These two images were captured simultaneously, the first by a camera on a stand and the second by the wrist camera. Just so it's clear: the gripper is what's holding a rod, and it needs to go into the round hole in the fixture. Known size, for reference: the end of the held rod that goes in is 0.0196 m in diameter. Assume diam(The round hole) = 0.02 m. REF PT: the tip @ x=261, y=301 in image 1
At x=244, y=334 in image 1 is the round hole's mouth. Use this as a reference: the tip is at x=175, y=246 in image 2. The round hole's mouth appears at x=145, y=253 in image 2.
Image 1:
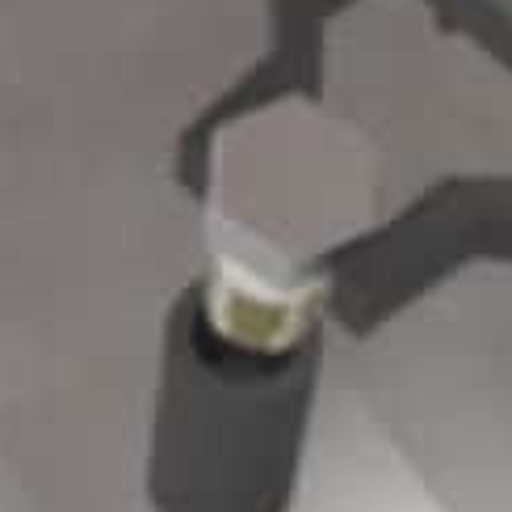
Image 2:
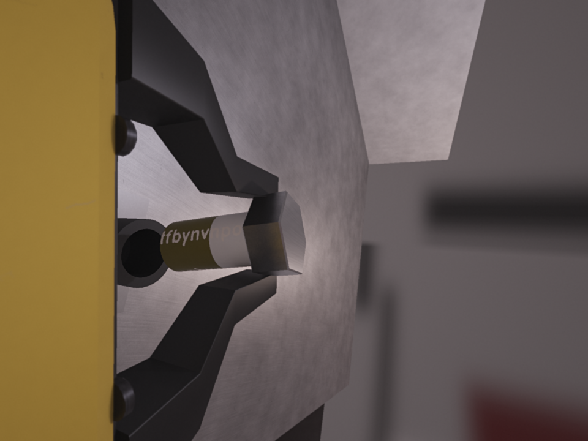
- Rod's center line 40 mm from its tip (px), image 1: x=288, y=201
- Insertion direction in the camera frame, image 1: [-0.06, 0.54, 0.84]
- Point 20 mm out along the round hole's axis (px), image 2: x=181, y=256
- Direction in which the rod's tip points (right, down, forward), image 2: [-0.95, 0.12, 0.28]
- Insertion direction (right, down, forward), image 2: [-0.92, -0.02, 0.40]
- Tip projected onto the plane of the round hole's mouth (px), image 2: x=148, y=244
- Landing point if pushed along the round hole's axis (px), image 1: x=253, y=350

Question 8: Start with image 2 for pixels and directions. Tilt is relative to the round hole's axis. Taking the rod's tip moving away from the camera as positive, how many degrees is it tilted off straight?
-5.5°

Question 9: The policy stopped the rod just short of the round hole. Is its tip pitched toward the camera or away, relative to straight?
Its tip is pitched toward the camera.

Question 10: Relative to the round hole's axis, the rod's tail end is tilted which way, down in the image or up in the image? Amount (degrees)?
Up, 9.3 degrees

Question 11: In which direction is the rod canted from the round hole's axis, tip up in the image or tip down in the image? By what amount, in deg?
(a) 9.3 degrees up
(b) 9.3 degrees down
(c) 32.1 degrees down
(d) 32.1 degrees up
b

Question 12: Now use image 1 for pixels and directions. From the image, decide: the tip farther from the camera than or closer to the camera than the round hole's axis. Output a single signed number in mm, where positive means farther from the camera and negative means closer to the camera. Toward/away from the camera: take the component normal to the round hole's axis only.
-3.0

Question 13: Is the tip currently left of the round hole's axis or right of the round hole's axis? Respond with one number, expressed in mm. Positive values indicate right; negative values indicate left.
2.0

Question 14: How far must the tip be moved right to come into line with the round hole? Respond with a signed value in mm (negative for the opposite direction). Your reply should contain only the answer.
-2.0

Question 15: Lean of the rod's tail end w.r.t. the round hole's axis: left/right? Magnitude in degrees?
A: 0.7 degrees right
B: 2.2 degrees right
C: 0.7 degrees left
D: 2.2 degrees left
B
